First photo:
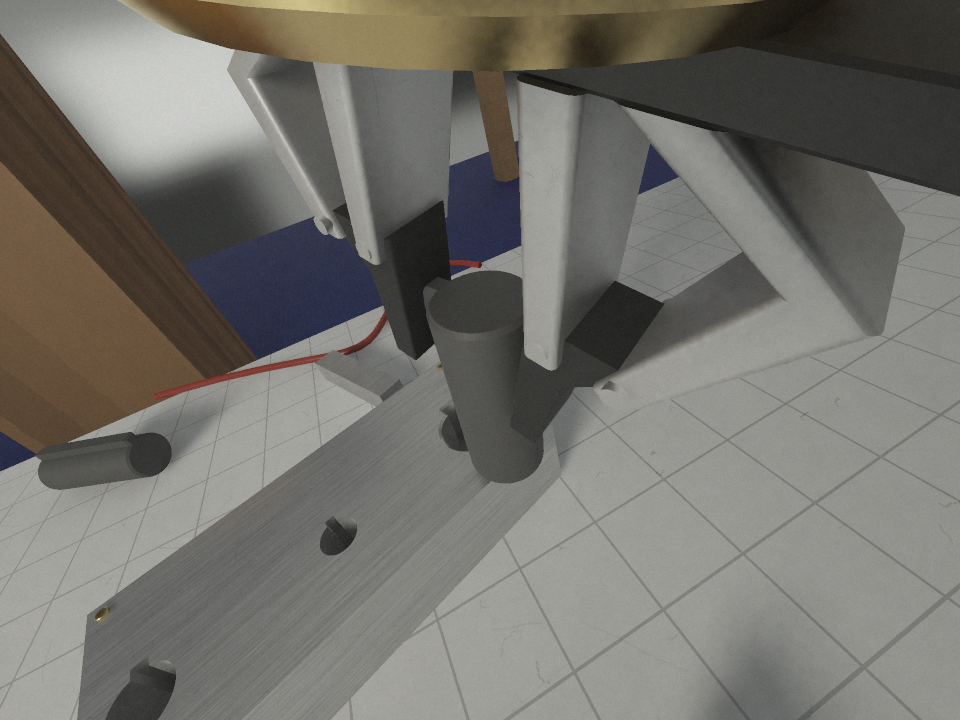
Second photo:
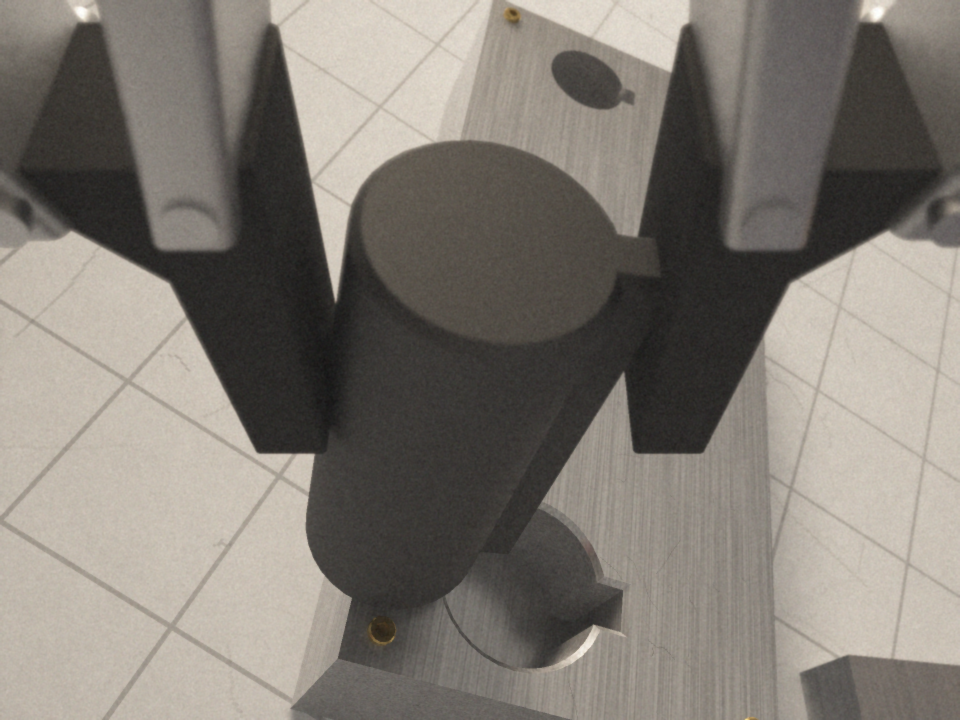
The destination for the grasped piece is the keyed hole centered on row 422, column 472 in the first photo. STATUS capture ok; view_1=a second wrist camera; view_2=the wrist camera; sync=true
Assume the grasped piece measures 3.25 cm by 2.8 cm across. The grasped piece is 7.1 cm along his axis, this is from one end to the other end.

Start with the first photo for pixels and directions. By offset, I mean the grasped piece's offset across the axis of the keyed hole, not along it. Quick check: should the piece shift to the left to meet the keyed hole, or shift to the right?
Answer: It should shift to the left.

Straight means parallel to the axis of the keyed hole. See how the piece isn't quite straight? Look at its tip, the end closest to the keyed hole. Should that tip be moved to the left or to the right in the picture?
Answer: Right

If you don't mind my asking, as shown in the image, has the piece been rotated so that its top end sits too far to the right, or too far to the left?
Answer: Its top end sits 3.9° too far to the right.

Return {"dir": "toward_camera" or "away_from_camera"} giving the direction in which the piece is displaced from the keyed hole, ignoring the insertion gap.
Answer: {"dir": "toward_camera"}

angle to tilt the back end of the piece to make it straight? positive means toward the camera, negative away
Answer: -7.8°

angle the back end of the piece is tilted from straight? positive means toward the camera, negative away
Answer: +7.8°

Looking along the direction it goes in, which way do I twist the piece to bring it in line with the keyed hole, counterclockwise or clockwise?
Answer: Twist it 8.4° clockwise.

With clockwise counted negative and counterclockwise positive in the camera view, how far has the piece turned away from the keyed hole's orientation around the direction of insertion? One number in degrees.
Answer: +8.4°

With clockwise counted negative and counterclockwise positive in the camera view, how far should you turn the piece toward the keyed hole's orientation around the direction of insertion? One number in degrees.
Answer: -8.4°
